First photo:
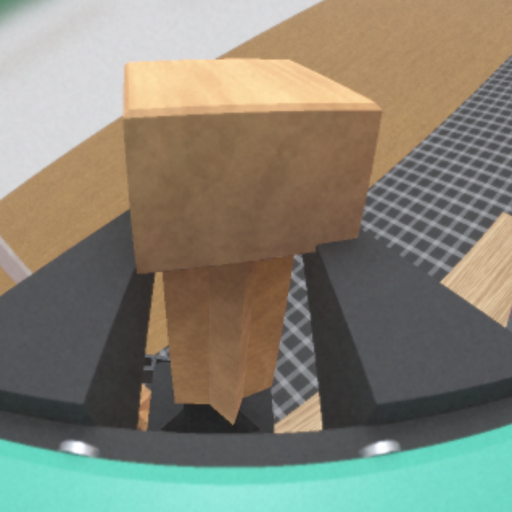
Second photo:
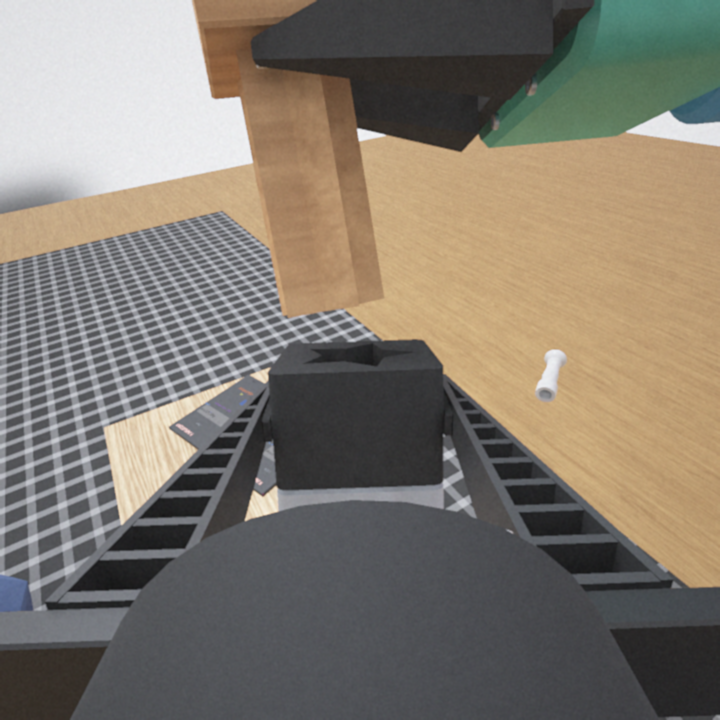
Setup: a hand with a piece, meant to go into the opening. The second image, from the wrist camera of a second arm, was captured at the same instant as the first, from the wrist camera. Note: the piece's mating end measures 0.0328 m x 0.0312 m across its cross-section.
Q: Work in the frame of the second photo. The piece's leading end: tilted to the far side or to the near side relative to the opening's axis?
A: near side
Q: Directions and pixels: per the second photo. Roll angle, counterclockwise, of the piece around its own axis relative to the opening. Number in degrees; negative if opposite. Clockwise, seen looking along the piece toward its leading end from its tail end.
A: 13.1
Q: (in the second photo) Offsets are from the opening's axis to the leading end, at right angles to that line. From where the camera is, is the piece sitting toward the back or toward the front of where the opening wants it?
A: back
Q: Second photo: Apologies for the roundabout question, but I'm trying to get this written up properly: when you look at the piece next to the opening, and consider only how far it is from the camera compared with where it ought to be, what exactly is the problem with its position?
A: It's too far from the camera
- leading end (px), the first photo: [220, 383]
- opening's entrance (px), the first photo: [210, 416]
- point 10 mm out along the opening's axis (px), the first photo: [209, 405]
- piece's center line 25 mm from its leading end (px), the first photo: [222, 335]
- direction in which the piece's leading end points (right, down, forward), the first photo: [-0.03, 0.90, 0.44]
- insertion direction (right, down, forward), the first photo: [0.01, 0.83, 0.55]
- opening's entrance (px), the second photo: [355, 354]
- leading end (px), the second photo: [330, 308]
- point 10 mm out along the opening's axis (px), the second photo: [354, 321]
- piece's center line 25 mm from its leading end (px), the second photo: [315, 224]
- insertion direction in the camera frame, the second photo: [0.03, 0.98, 0.21]
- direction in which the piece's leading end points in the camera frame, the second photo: [0.17, 0.97, 0.17]
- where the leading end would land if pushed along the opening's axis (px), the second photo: [332, 352]
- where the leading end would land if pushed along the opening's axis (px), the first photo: [221, 399]
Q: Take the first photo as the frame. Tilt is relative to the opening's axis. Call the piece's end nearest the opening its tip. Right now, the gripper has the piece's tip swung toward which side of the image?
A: Left
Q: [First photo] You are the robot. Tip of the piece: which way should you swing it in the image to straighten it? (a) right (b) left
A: a
